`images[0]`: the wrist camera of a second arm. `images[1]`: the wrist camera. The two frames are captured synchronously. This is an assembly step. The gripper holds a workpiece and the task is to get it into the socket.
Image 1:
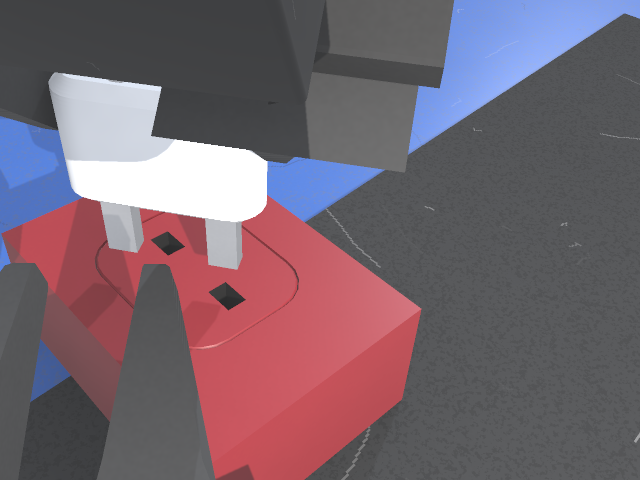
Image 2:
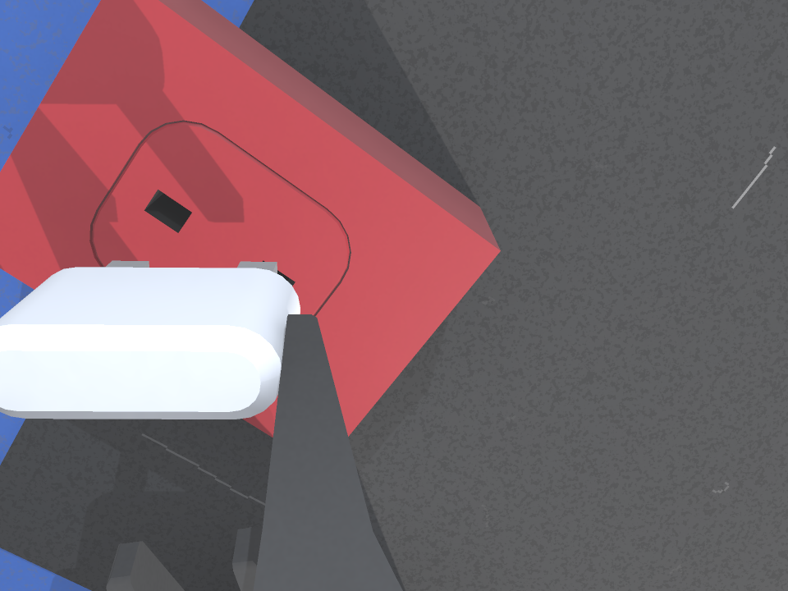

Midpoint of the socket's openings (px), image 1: [196, 268]
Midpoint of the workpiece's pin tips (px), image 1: [175, 254]
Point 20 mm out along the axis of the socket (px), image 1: [190, 198]
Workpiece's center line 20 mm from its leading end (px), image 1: [167, 179]
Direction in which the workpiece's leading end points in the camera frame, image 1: [-0.05, 0.74, 0.67]
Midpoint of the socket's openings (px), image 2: [221, 246]
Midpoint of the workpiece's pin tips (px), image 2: [196, 271]
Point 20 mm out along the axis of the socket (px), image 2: [196, 284]
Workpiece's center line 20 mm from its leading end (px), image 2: [166, 314]
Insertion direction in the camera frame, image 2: [-0.01, -0.34, 0.94]
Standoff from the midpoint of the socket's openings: 6.0 mm
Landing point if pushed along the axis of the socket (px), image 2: [203, 260]
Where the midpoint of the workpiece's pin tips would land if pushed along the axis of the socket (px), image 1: [178, 274]
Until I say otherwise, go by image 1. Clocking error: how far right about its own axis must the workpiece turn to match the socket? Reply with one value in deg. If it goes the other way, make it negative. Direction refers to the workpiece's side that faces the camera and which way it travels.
-36.1
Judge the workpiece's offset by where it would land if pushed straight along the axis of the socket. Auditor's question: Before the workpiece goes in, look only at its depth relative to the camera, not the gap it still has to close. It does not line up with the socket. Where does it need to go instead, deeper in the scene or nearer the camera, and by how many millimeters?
Deeper in the scene, 1.2 mm
